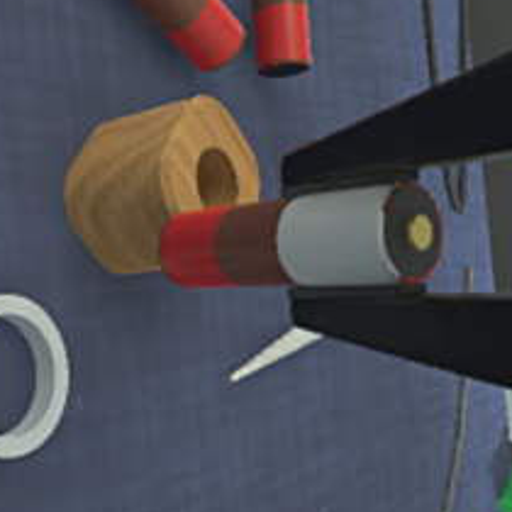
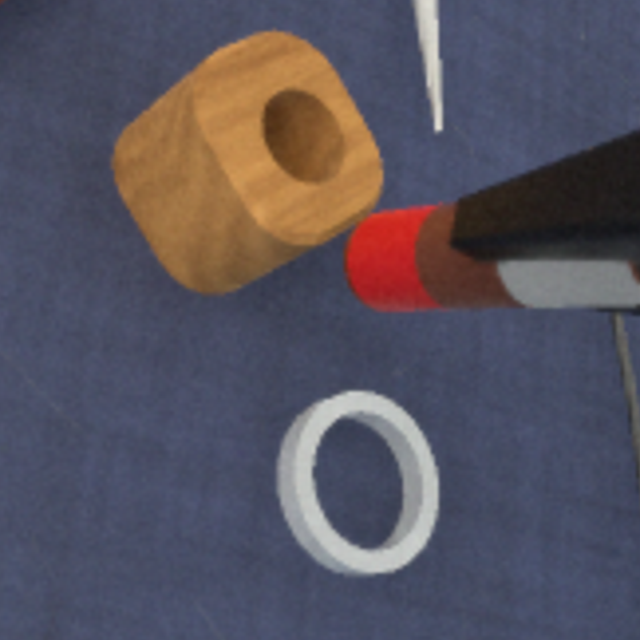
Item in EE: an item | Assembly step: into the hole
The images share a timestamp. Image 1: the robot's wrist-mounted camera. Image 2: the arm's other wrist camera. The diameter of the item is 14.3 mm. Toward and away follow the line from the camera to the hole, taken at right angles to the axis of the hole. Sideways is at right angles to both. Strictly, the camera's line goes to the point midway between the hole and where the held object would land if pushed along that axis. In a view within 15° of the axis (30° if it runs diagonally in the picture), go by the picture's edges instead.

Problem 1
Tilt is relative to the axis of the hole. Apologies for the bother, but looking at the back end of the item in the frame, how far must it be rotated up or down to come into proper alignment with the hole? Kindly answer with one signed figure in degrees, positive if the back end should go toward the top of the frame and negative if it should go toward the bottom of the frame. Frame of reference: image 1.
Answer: +2°
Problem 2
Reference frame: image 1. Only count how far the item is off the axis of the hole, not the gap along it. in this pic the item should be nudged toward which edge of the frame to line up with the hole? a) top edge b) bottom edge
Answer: a
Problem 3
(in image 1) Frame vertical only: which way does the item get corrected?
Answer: Toward the top
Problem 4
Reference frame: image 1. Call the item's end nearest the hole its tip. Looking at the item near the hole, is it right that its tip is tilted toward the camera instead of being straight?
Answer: No
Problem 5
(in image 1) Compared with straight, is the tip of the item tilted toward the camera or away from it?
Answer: The tip is tilted 14° away from the camera.
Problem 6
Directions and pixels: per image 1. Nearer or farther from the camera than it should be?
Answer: nearer
